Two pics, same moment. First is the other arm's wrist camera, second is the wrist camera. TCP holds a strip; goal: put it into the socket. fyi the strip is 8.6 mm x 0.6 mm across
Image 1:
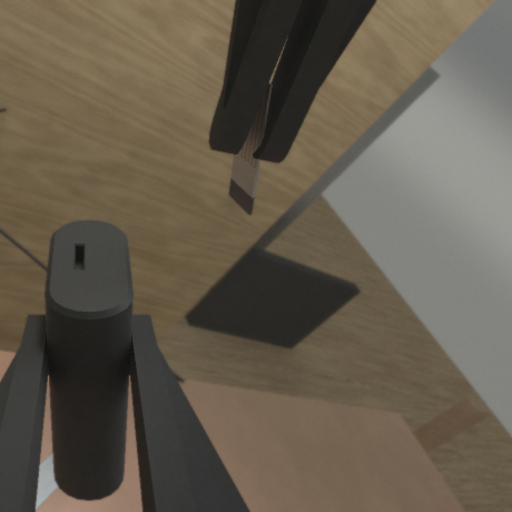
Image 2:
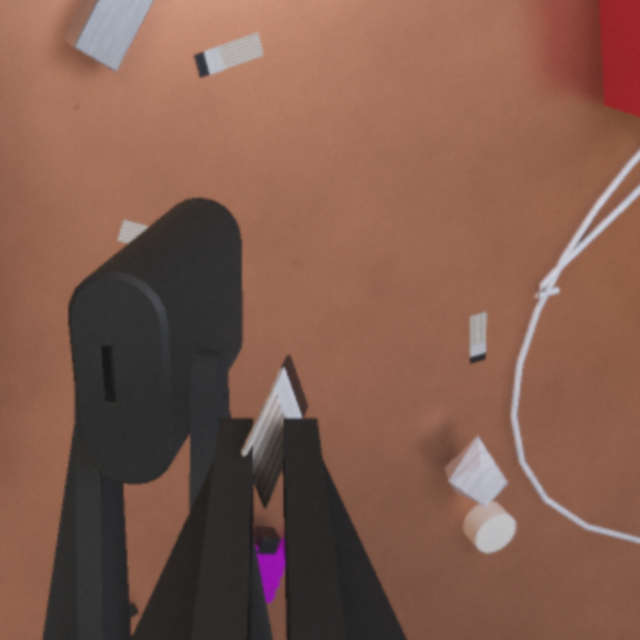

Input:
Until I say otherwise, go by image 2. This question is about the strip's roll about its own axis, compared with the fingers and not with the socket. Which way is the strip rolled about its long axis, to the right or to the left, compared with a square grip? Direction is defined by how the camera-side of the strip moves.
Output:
Left
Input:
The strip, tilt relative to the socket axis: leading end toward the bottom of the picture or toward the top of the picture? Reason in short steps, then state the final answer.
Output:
Leading end at (297, 381)
20 mm back along its center line: (265, 454)
If it were straight, that would be at (270, 442)
The difference has a component of 12.2 px toward the bottom of the picture
At about 6.99 px/mm, that's 12.2 / 6.99 = 1.7 mm
Its back end leans asin(1.7 / 20) = 5° that way, so its leading end points toward the top of the picture
So: Up
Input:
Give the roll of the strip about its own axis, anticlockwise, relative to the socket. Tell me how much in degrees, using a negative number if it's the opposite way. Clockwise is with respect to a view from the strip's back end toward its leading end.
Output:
18
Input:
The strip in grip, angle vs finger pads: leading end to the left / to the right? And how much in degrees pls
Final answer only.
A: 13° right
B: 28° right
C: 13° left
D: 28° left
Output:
A
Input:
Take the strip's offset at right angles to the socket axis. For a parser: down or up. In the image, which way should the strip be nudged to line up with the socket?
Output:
down
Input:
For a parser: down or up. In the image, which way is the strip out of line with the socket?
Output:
up
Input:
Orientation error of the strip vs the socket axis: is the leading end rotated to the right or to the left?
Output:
Right
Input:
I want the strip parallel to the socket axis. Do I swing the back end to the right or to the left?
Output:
Right
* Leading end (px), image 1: (239, 204)
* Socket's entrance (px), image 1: (79, 256)
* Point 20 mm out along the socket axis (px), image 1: (78, 163)
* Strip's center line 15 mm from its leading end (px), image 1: (249, 135)
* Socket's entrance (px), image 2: (107, 375)
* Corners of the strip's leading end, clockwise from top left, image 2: (286, 355), (290, 354), (308, 406), (304, 406)
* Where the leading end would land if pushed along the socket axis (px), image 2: (307, 358)
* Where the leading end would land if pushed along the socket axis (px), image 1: (233, 243)
